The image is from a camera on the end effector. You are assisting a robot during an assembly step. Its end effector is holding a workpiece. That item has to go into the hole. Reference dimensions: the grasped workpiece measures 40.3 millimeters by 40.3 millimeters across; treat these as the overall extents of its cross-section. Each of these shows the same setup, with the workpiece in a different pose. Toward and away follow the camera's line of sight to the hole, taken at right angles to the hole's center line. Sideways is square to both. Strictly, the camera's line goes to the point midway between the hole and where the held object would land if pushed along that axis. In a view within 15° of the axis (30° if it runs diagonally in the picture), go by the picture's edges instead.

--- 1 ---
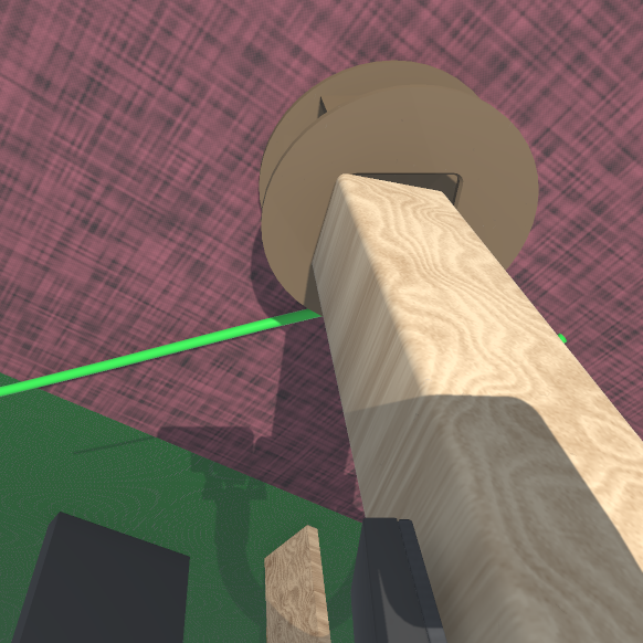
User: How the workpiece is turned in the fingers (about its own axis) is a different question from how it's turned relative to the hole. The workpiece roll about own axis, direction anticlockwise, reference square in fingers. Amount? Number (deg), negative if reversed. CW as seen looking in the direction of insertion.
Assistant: -11
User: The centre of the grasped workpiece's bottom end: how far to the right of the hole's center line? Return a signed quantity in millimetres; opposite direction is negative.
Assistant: -7.6
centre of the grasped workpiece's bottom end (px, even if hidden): (375, 230)
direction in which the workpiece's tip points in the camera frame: [0.00, -0.49, 0.87]

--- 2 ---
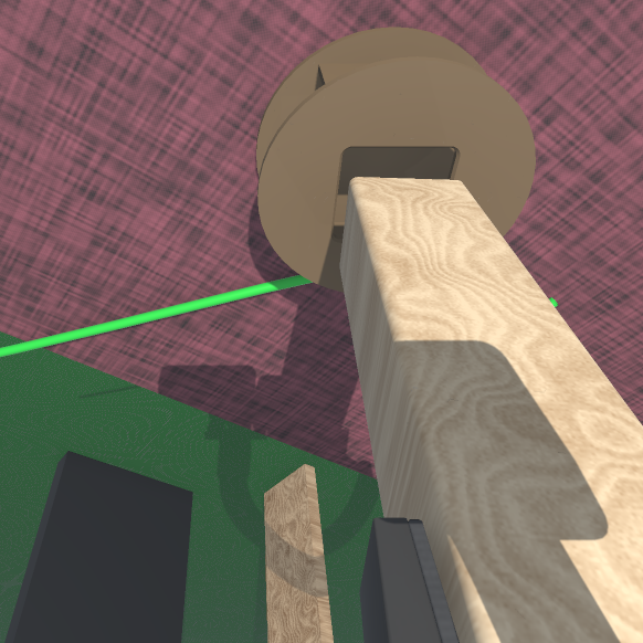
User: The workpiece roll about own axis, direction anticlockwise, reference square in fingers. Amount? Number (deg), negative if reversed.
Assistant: -1
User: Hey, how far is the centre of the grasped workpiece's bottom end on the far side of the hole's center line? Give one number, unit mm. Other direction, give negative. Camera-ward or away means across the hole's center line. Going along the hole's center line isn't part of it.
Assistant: 6.8
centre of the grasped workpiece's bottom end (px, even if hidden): (398, 227)
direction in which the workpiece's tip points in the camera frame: [0.06, -0.50, 0.87]

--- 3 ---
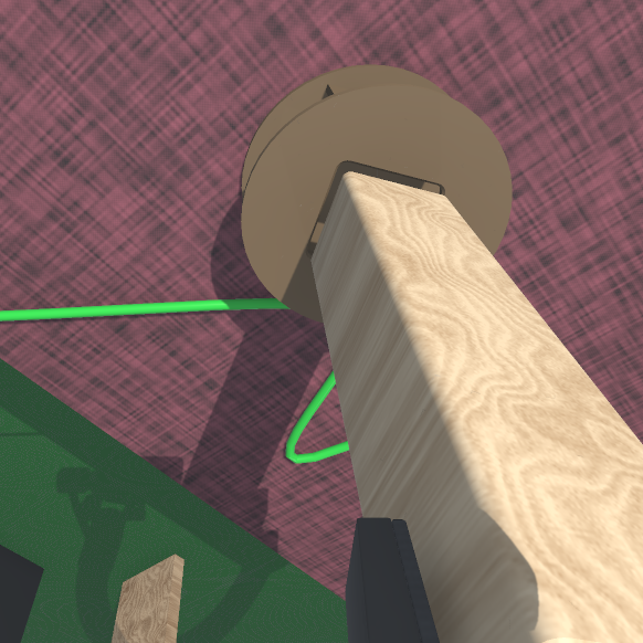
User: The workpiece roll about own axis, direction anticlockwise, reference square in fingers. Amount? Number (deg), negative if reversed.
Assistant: -15
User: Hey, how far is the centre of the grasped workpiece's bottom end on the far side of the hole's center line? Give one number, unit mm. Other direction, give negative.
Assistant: 0.1
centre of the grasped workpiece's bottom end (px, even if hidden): (376, 230)
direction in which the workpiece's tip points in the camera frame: [0.00, -0.49, 0.87]

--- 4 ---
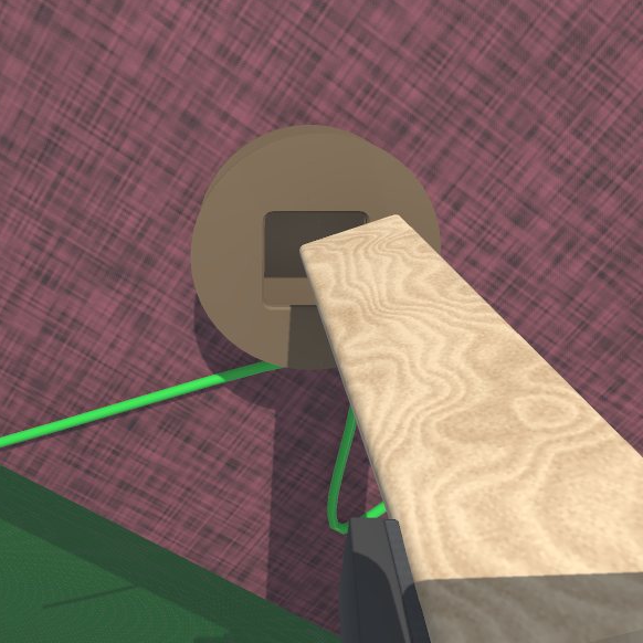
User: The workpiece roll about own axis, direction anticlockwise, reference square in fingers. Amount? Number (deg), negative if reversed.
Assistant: 19
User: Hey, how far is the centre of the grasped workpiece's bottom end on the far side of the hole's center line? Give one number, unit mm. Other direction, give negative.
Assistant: 8.0
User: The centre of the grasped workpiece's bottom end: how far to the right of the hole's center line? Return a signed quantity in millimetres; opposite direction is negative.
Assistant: 14.6
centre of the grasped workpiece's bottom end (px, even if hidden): (361, 275)
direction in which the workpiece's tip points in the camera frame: [-0.03, -0.35, 0.94]

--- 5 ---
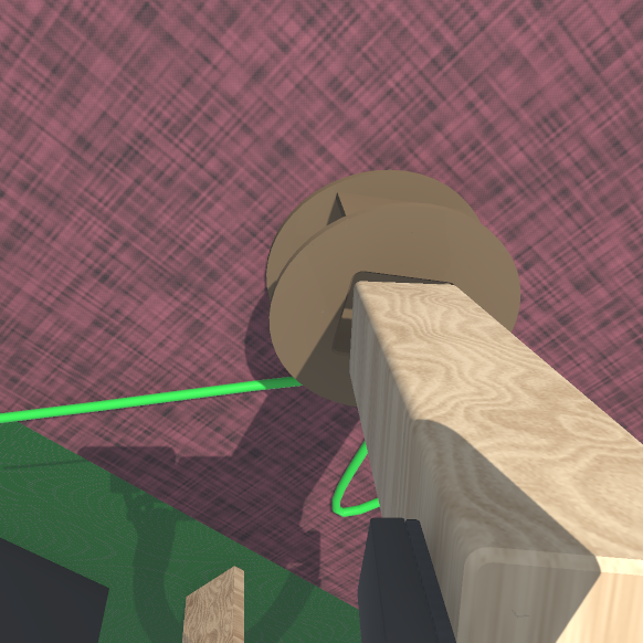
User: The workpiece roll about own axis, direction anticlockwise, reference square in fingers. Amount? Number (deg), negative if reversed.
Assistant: -1
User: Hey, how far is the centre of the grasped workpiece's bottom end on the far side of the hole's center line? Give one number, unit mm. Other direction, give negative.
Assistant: -0.4
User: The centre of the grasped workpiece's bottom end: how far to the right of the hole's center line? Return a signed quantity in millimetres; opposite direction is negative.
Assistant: 2.2
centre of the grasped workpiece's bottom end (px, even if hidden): (402, 331)
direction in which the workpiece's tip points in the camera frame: [0.10, -0.17, 0.98]
